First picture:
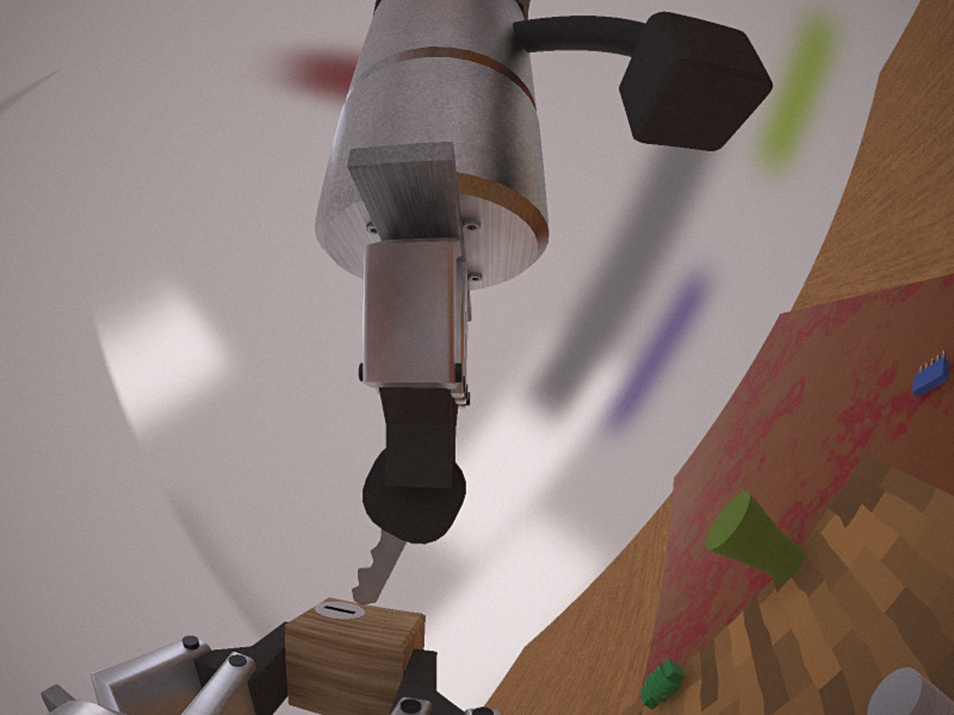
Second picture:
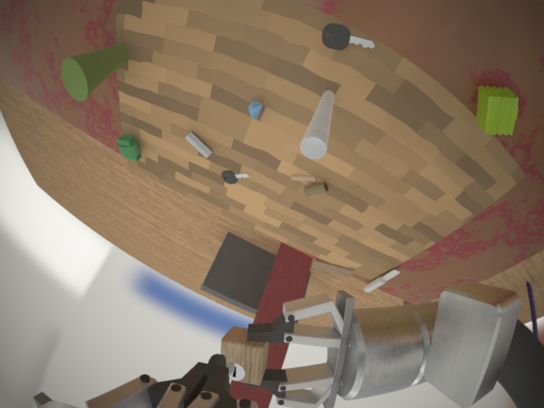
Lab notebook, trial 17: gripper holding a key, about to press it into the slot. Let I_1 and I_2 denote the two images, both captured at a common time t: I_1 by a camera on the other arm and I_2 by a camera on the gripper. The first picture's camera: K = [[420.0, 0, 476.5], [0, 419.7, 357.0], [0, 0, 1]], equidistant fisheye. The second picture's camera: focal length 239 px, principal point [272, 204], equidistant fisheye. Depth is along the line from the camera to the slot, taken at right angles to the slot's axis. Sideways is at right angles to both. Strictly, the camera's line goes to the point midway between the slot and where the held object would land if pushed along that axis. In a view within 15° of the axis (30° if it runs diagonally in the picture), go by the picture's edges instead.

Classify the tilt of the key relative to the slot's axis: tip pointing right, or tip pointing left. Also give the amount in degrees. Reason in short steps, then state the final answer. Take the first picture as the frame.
Tip at [358, 602]
30 mm back along its center line: [402, 515]
If it were straight, that would be at [363, 502]
The difference has a component of 38.4 px right
At about 3.6 px/mm, that's 38.4 / 3.6 = 10.7 mm
Its rear end leans asin(10.7 / 30) = 21° that way, so its tip points left
=> left, 21°
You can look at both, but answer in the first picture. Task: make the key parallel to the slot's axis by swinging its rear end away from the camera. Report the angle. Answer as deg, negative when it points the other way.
9
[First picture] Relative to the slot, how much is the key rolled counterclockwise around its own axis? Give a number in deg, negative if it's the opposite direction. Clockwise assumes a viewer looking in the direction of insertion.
3
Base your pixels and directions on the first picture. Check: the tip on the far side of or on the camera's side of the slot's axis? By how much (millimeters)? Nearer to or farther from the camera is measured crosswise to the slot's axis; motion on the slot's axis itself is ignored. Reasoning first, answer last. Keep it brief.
The first picture: tip at [358, 602], slot at [339, 610]
The second picture: tip at [233, 367], slot at [234, 371]
Let g be the gap along the axis, d the offset away from the first picture's camera, and s the offset to the right in the first picture
s ≈ 5.5 mm
In the first picture it looks 2.8 mm out along the axis: 0.94 g + 0.35 d - 0.01 s = 2.8
In the second picture it looks -1.9 mm across the axis (right is positive): -0.76 d - 0.65 s = -1.9
Solving: g = 3.9 mm, d = -2.2 mm
=> camera's side, 2.2 mm
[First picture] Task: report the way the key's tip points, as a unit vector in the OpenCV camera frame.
[-0.44, 0.88, -0.20]
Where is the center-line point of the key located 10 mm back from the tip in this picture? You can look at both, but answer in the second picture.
[229, 370]
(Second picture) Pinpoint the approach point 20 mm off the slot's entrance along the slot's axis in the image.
[225, 387]
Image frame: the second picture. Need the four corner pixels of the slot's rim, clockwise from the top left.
[232, 366], [236, 366], [236, 377], [232, 376]
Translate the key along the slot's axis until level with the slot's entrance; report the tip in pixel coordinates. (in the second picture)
[234, 365]
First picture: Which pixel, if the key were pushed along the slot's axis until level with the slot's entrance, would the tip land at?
[358, 614]
